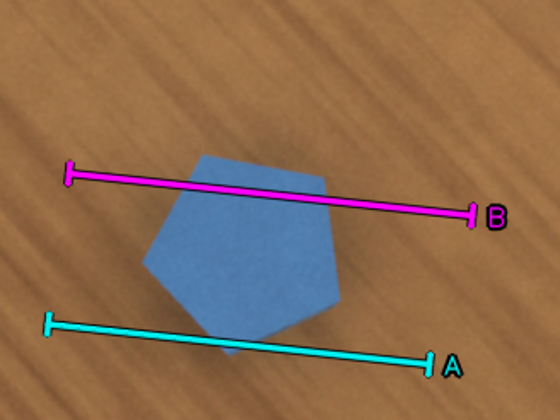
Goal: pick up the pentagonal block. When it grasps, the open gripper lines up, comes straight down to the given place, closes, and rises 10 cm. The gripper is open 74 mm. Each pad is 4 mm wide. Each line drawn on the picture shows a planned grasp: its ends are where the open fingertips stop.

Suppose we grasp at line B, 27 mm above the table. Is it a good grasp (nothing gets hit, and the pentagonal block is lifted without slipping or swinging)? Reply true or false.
false
